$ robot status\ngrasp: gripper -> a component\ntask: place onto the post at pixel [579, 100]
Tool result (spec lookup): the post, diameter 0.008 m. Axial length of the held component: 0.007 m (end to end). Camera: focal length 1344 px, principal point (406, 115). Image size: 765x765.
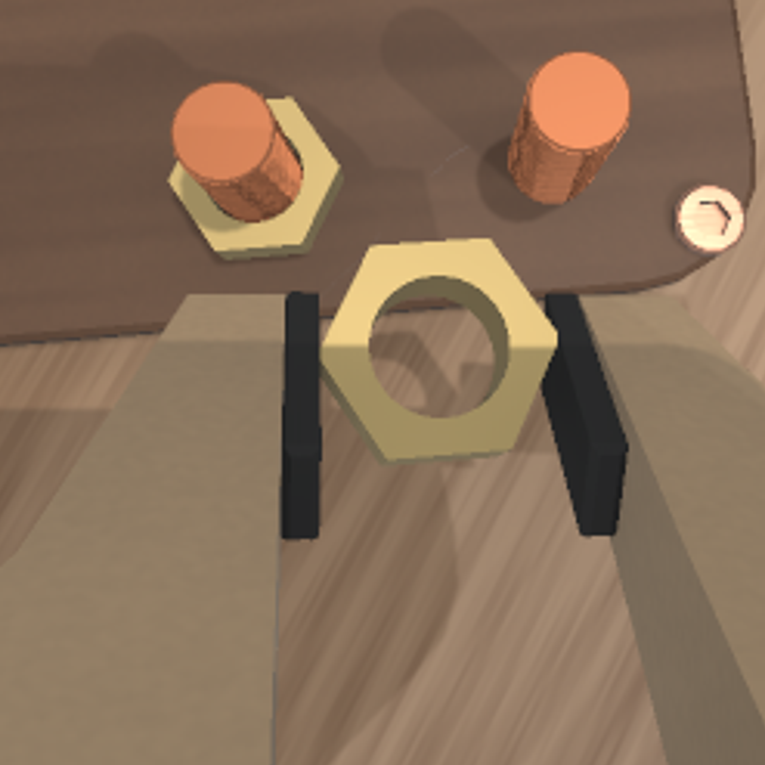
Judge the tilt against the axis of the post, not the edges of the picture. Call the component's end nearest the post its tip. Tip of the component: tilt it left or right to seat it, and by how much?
Right by 6°
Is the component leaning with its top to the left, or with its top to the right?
Top to the right
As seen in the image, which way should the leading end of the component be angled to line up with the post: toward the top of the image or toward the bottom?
top
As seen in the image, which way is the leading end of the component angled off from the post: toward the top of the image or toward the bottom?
bottom
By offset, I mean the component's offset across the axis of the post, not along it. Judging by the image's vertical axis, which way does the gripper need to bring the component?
Up
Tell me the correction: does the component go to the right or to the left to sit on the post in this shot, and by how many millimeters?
To the right, 11.1 millimeters
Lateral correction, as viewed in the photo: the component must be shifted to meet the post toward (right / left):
Right
